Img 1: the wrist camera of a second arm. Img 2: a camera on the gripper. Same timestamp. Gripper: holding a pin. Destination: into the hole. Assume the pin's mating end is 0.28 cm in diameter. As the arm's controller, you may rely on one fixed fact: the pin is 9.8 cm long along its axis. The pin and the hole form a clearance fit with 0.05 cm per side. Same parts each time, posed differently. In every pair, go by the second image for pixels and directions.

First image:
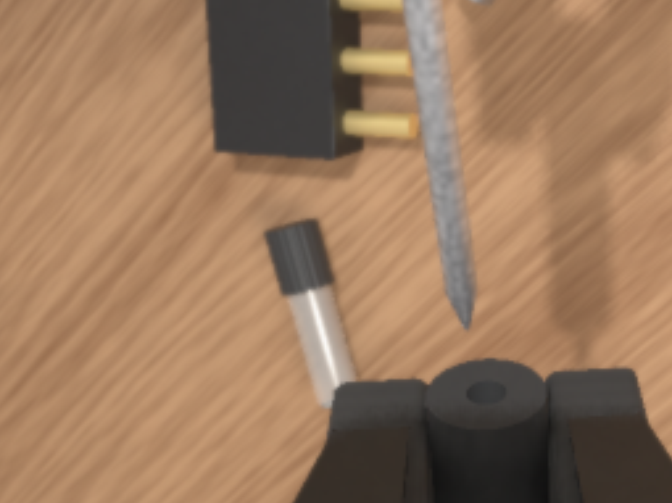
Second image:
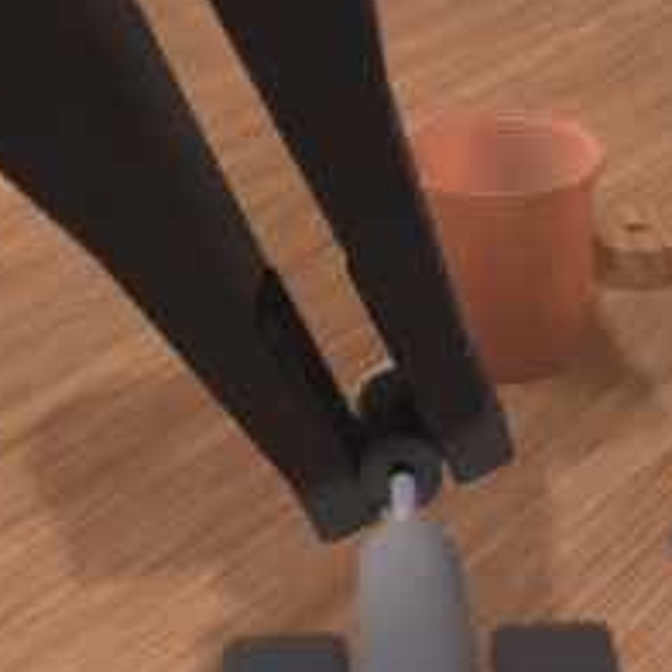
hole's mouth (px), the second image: (402, 474)
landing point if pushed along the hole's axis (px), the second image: (401, 451)
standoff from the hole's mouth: 8.8 mm

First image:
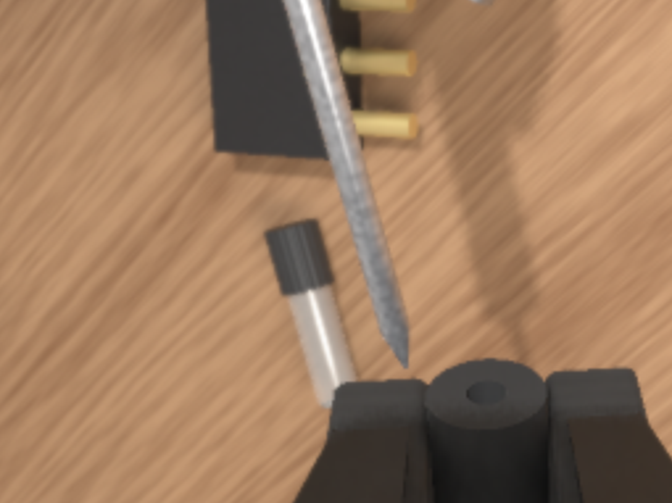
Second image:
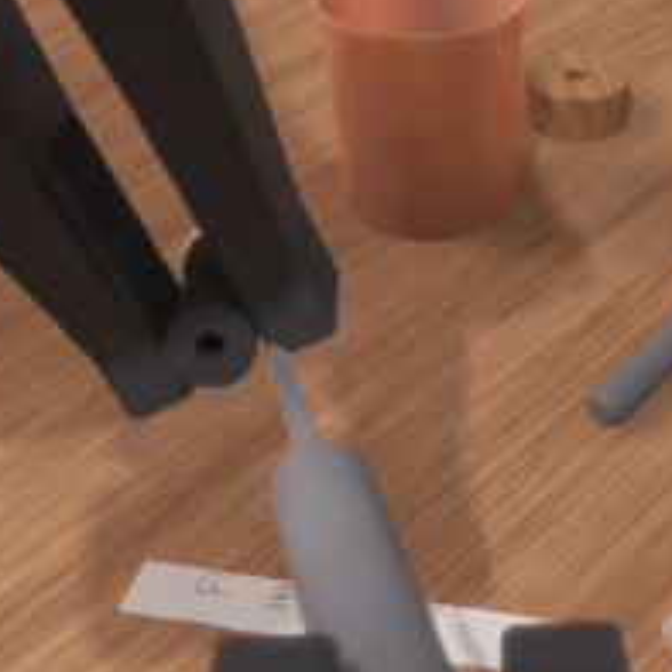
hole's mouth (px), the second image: (211, 346)
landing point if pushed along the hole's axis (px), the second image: (273, 340)
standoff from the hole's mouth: 1.5 mm

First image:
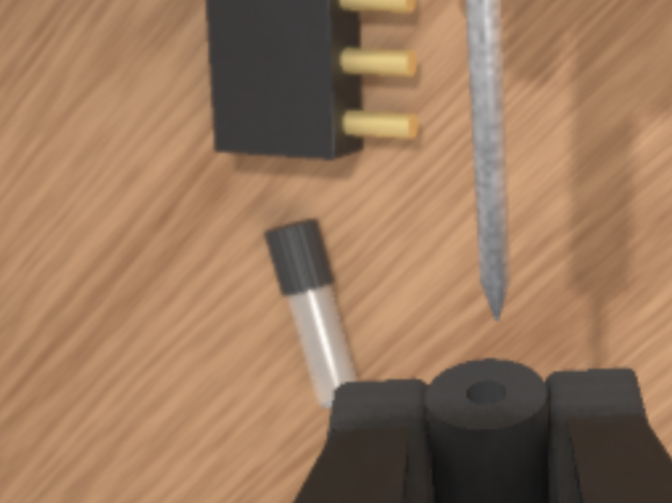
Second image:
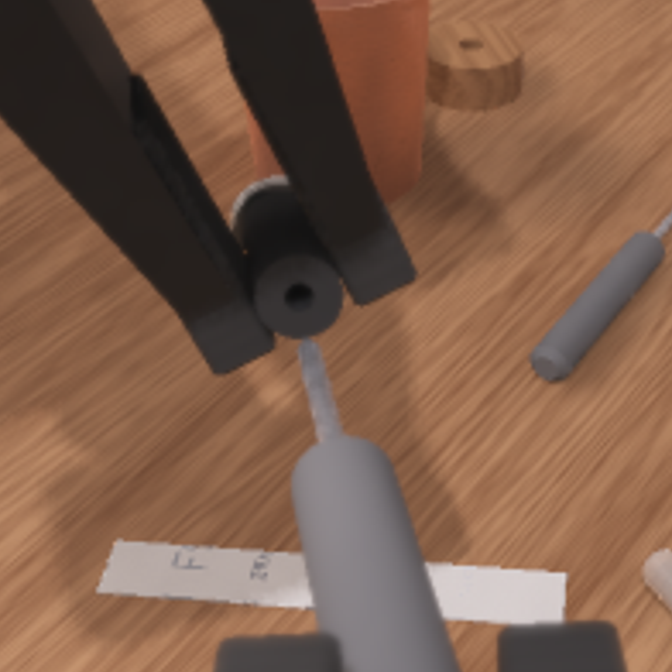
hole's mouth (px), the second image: (299, 297)
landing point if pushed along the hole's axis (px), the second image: (301, 321)
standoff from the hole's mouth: 5.8 mm

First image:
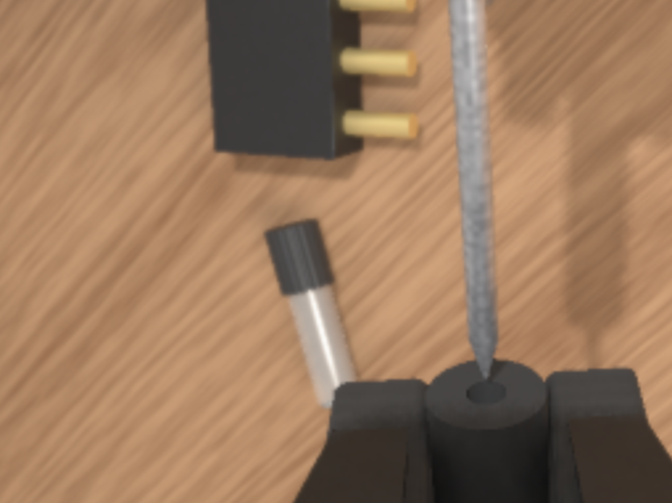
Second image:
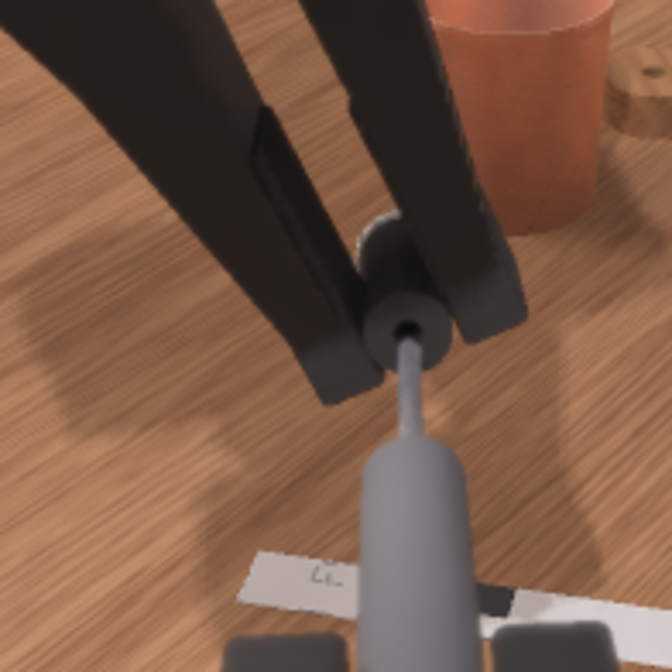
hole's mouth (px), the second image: (408, 333)
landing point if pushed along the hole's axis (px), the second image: (408, 333)
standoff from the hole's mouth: 1.7 mm

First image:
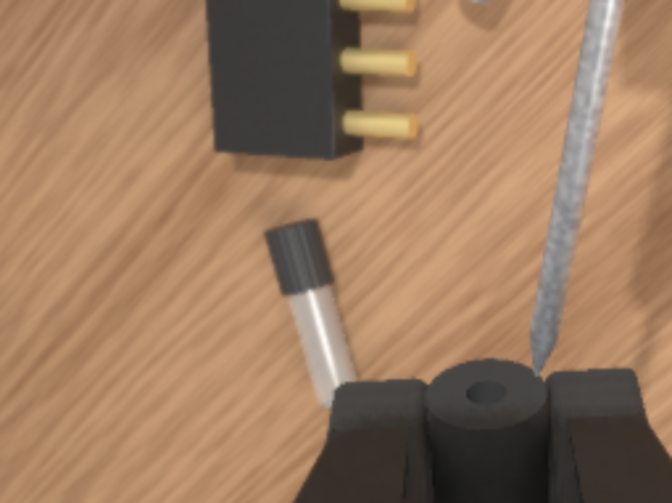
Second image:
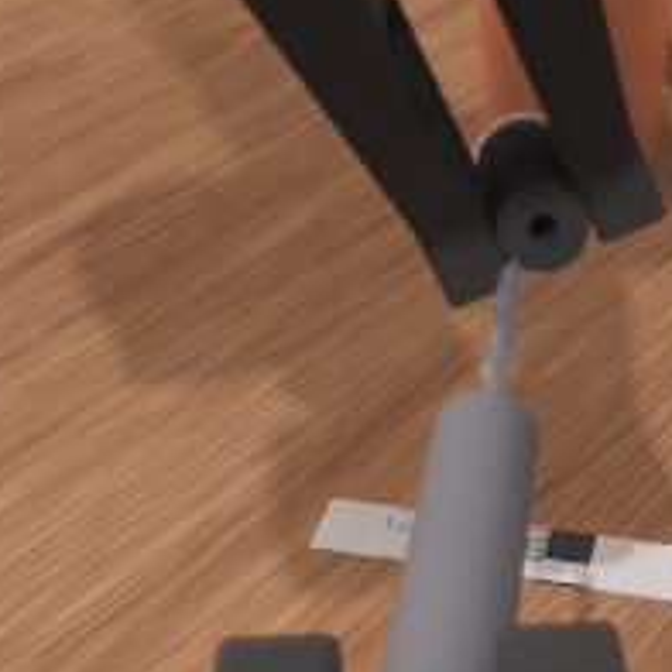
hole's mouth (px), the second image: (543, 229)
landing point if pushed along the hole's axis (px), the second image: (514, 259)
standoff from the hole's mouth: 0.2 mm

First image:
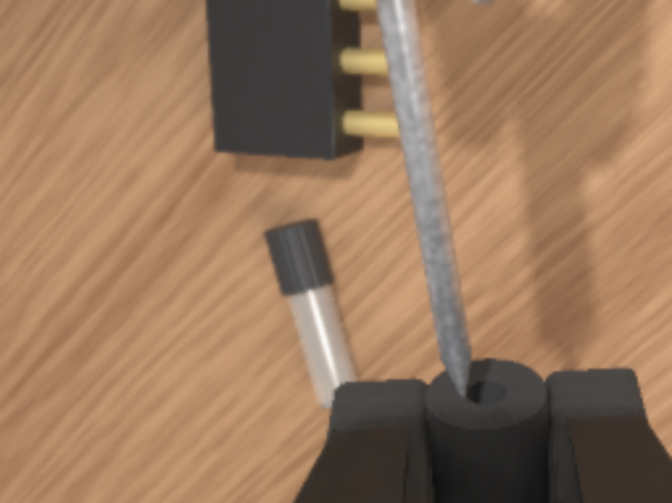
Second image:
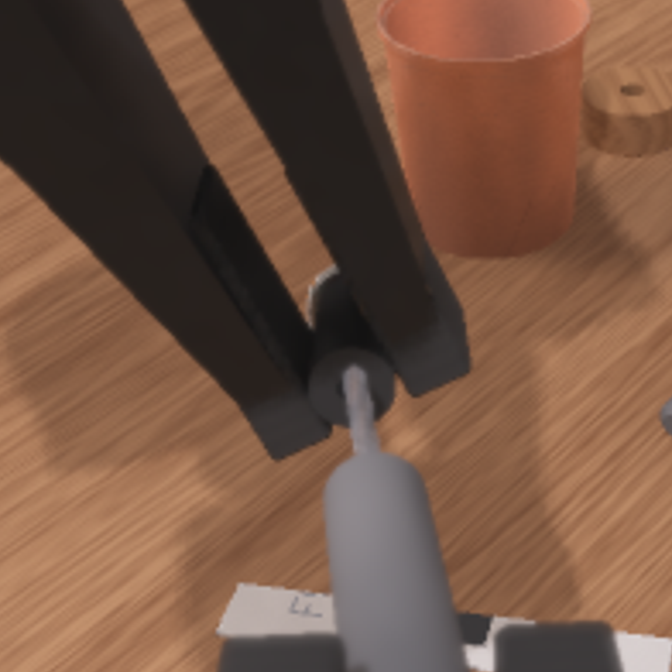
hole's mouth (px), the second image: (352, 388)
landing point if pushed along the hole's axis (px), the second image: (353, 358)
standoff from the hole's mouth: 2.5 mm
